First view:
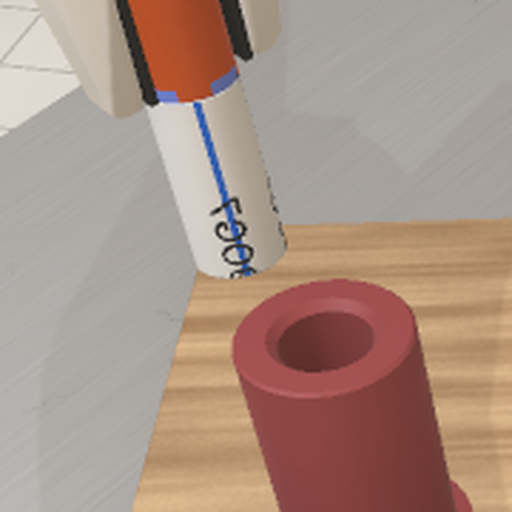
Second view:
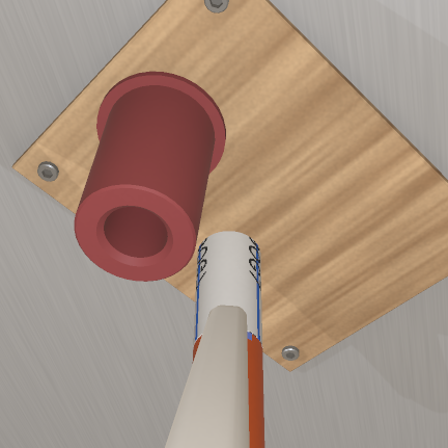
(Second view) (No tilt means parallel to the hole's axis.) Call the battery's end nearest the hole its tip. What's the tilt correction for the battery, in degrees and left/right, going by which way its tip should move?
5° right
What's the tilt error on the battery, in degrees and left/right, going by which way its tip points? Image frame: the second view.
5° left
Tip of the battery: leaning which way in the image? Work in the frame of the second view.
Left
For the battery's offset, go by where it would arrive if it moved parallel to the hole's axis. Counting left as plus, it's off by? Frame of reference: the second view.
-16 mm
